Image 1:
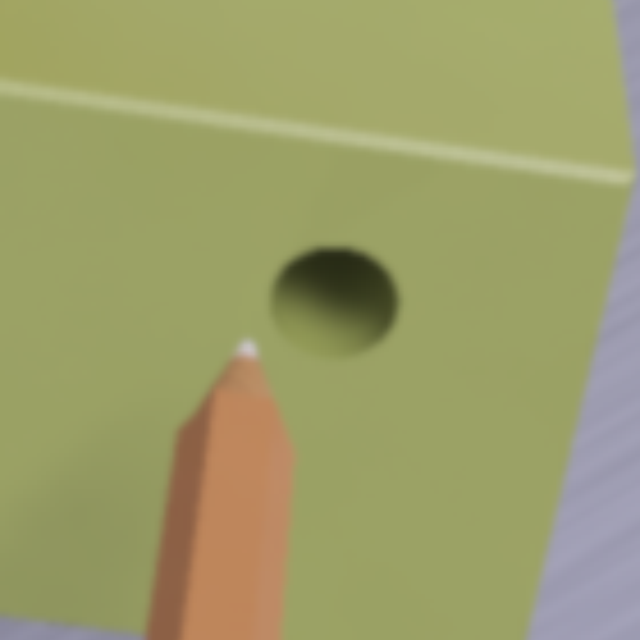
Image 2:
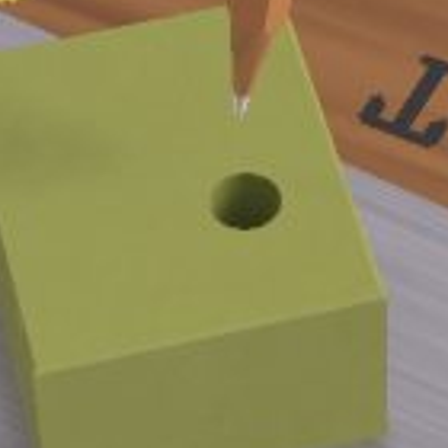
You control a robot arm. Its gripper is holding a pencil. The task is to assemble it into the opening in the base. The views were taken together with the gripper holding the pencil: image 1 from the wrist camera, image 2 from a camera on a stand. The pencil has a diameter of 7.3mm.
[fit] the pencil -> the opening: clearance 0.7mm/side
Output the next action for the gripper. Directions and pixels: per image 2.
Tilt the pencil's rear end 10° to the left and 5° nearer to the camera, pivoting on its leading end. Move the pencil 6 mm nearer to the camera. Then push it straight in.
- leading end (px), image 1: (246, 346)
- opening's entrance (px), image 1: (334, 302)
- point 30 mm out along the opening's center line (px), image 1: (332, 551)
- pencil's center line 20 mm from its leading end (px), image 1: (233, 461)
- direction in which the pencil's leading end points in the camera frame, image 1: [0.01, -0.41, 0.91]
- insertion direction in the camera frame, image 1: [0.00, -0.57, 0.82]
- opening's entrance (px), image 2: (245, 201)
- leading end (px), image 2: (237, 116)
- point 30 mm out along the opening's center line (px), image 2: (236, 34)
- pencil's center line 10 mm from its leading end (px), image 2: (248, 56)
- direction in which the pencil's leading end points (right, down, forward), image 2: [-0.15, 0.71, 0.69]
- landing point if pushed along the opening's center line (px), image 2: (239, 163)
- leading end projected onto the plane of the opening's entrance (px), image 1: (249, 280)
